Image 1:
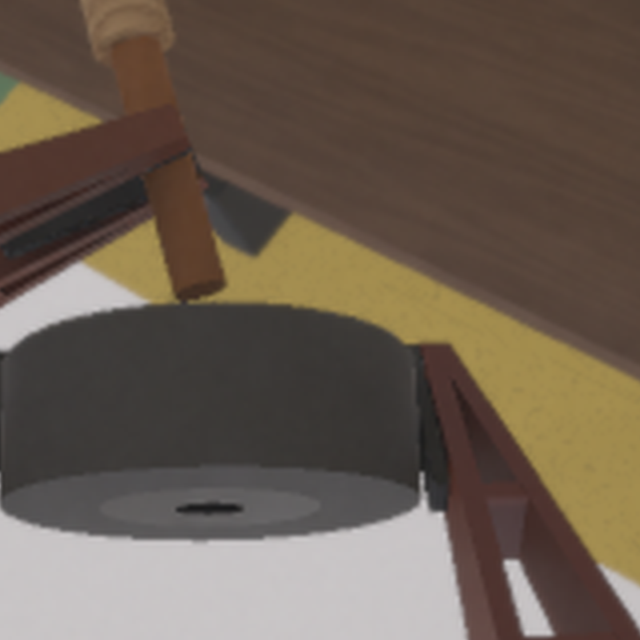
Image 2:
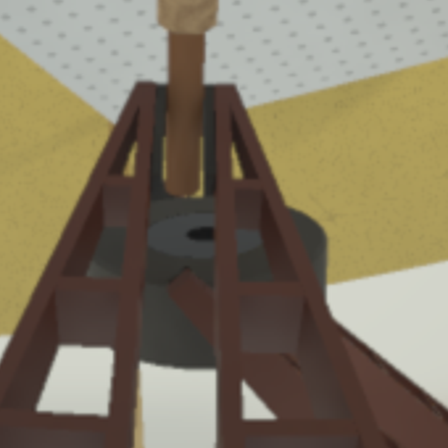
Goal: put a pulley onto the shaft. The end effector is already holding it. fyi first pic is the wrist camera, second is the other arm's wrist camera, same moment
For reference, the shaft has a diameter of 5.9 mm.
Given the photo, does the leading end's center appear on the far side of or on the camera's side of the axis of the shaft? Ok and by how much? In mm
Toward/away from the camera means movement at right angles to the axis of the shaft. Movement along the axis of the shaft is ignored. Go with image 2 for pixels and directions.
0.8 mm to the camera's side

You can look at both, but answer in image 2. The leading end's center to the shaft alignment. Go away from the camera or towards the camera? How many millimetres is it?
0.8 mm away

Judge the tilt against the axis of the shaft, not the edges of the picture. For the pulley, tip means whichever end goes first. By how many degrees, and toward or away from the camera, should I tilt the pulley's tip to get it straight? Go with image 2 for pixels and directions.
14 degrees, toward the camera.

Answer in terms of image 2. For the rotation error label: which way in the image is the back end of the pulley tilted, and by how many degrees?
Right, 3°

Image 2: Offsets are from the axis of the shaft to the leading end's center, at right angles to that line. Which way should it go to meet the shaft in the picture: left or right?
Left

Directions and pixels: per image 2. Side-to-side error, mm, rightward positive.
4.3 mm
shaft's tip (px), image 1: (200, 290)
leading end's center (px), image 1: (208, 362)
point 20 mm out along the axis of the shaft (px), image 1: (248, 468)
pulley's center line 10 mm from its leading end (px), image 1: (209, 457)
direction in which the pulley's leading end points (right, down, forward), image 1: [-0.01, -0.94, 0.35]
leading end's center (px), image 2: (205, 234)
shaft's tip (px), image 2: (182, 187)
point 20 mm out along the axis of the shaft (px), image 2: (180, 280)
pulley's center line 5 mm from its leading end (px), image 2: (206, 260)
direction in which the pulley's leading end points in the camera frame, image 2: [-0.03, -0.99, -0.15]
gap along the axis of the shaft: 8.9 mm
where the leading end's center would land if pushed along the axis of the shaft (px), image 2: (207, 190)
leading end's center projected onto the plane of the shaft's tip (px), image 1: (186, 282)
